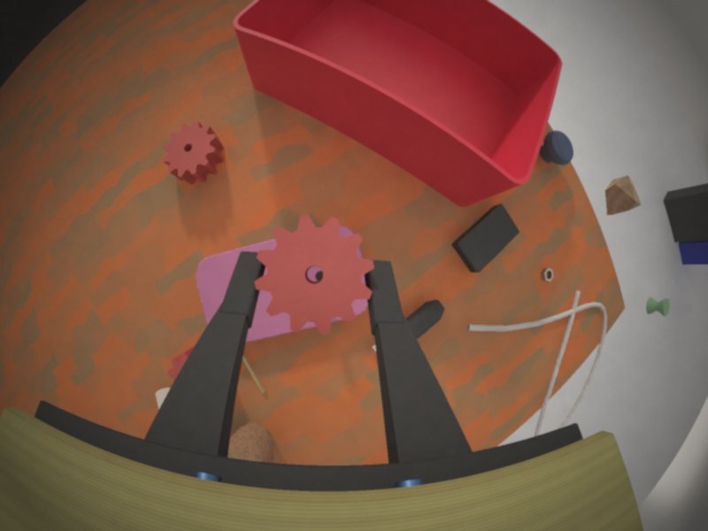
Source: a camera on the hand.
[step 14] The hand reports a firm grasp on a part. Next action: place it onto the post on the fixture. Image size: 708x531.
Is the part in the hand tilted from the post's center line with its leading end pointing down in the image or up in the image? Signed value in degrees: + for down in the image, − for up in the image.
0
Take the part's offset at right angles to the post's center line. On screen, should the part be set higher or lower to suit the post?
lower
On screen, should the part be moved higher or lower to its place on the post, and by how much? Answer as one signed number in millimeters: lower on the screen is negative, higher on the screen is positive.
-2 mm
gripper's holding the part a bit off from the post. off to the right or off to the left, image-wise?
to the left
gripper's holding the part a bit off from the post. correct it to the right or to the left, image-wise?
to the right
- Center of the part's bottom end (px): (314, 273)
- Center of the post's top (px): (320, 276)
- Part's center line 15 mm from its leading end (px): (314, 274)
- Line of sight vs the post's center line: 2°
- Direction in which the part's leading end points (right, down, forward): [-0.12, 0.01, 0.99]
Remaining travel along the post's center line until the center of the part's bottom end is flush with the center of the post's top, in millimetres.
Can't tell exactly from nearly end-on: roughly 24 to 40 mm. A look from the side would settle it.
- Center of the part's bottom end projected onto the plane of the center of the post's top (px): (315, 272)
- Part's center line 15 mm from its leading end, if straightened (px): (314, 274)
